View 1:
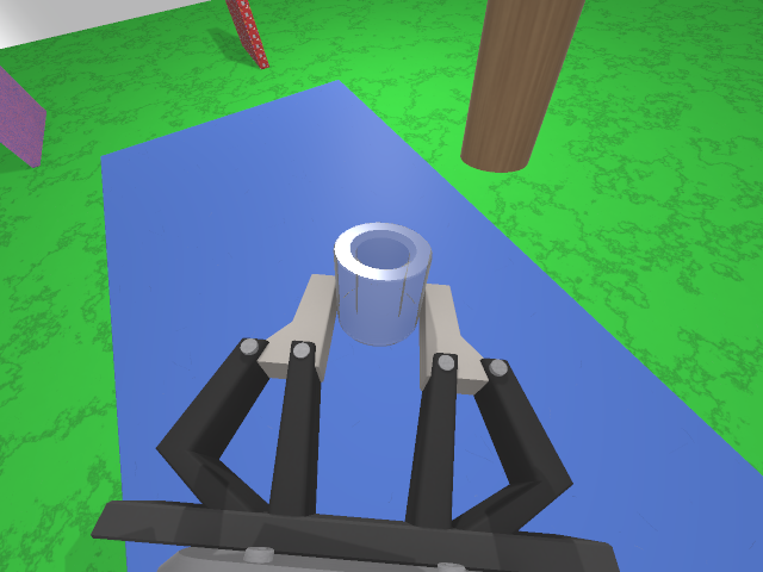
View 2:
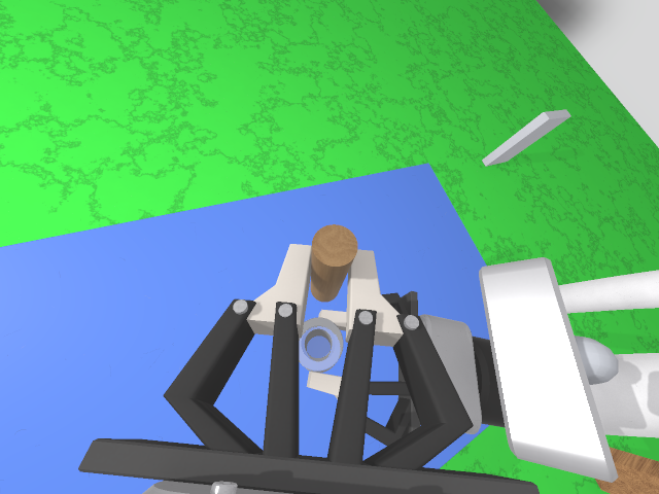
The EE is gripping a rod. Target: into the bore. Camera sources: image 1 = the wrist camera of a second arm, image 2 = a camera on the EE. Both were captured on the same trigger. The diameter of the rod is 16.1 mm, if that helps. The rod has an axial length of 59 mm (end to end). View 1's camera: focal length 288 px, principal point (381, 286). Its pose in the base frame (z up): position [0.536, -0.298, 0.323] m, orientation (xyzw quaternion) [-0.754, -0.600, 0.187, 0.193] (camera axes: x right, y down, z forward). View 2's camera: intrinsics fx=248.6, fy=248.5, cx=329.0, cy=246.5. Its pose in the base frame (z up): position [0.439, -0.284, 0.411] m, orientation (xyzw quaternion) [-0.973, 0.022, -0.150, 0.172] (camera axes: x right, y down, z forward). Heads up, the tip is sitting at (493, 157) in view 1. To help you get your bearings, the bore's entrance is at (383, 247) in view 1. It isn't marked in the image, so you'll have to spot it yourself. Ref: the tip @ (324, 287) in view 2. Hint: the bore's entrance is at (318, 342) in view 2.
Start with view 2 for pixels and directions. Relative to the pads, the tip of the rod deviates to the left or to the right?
Left
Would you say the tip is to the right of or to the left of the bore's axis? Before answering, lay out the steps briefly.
Tip at (324, 287), bore at (318, 342)
Gap along the axis ≈ 29.6 mm
Pushed straight in, it lands at (324, 302)
Its miss has a component of 5.3 px to the right
Scale that way ≈ 1.56 px/mm
Offset = 5.3 / 1.56 = 3.4 mm
Answer: Right
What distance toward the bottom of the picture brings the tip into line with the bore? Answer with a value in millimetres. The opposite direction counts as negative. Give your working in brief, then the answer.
Tip at (324, 287), bore at (318, 342)
Gap along the axis ≈ 29.6 mm
Pushed straight in, it lands at (324, 302)
Its miss has a component of 39.9 px toward the top of the picture
Scale that way ≈ 1.59 px/mm
Offset = 39.9 / 1.59 = 25.1 mm
Answer: 25.1
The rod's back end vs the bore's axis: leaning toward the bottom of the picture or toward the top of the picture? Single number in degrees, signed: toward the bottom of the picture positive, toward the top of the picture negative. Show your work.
Tip at (324, 287)
50 mm back along its center line: (332, 254)
If it were straight, that would be at (326, 244)
The difference has a component of 9.8 px toward the bottom of the picture
At about 2.29 px/mm, that's 9.8 / 2.29 = 4.3 mm
Its back end leans asin(4.3 / 50) = 5° that way, so its tip points toward the top of the picture
Answer: 5
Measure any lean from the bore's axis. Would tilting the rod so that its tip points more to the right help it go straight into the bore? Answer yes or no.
yes
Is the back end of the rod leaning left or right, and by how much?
Right, 3°
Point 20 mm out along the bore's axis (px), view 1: (388, 187)
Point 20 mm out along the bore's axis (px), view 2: (317, 337)
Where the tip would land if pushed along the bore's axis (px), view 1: (463, 253)
